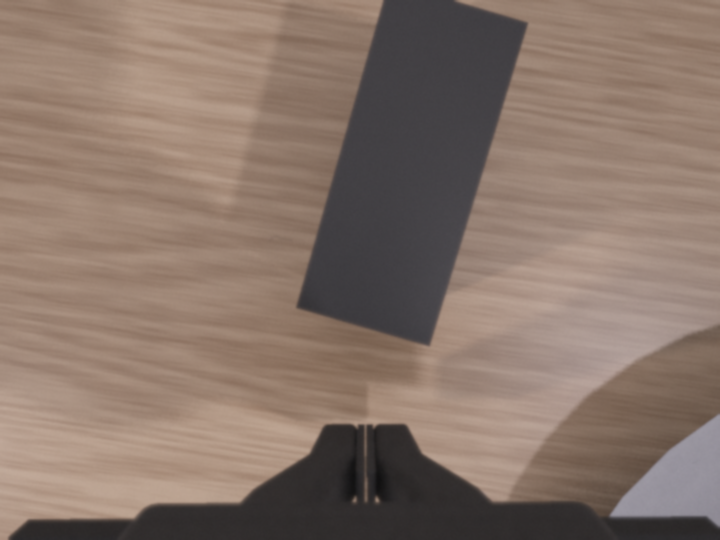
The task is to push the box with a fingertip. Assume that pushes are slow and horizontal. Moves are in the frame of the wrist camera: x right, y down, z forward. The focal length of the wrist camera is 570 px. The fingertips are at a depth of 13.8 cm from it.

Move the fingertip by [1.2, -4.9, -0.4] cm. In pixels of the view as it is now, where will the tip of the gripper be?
[417, 242]

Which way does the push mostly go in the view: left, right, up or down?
up

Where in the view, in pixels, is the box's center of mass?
[401, 178]

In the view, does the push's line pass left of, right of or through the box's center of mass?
Right of it

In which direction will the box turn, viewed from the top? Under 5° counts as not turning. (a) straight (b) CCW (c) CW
b
